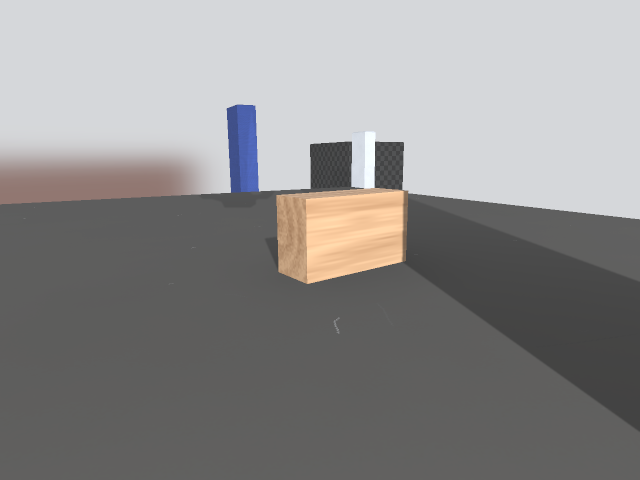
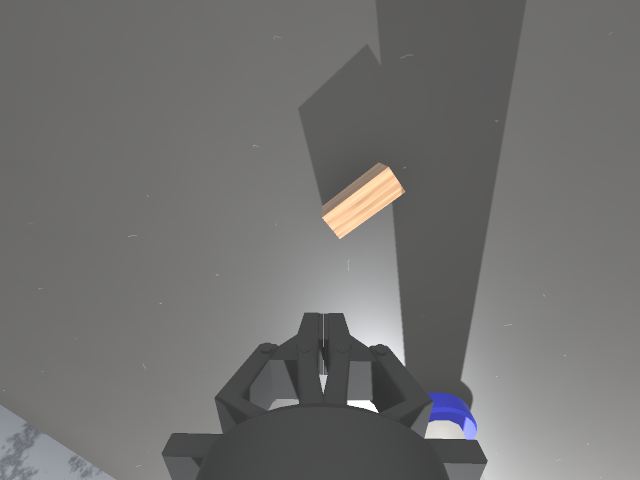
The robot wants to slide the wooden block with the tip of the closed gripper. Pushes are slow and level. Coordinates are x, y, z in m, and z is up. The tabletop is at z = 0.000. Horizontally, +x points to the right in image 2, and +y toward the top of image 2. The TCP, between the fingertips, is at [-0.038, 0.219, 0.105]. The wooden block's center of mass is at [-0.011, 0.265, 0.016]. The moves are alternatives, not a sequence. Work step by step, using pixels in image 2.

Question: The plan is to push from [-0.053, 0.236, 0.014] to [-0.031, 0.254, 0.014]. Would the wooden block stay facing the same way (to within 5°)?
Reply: Center of mass: [359, 199]
Path: [306, 233] to [333, 212]
Looking along the push, its line passes 0.003 m left of the center of mass.
That leaves almost no lever to turn it.
Answer: Yes.

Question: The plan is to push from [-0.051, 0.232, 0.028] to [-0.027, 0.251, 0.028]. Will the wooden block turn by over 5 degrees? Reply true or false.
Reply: Center of mass: [359, 199]
Path: [308, 245] to [340, 221]
Looking along the push, its line passes 0.001 m right of the center of mass.
That leaves almost no lever to turn it.
Answer: false

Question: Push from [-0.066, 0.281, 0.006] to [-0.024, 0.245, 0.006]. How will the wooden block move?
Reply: Center of mass: [359, 199]
Path: [289, 176] to [341, 220]
Looking along the push, its line passes 0.023 m right of the center of mass.
Pushing on the right turns it counterclockwise.
Answer: It slides, and turns counterclockwise by about 55° (seen from above).
